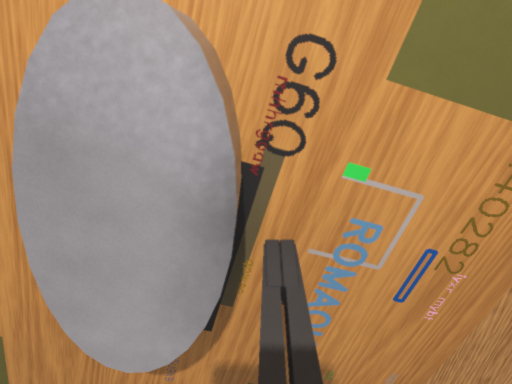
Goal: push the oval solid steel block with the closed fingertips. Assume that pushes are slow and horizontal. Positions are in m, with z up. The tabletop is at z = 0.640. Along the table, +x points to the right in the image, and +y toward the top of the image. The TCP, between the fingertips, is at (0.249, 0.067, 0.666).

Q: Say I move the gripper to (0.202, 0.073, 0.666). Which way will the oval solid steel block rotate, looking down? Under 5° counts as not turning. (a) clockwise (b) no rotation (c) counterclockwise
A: b

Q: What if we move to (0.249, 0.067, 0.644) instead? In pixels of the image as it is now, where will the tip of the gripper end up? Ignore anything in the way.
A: (276, 222)

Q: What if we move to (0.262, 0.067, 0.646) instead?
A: (303, 225)
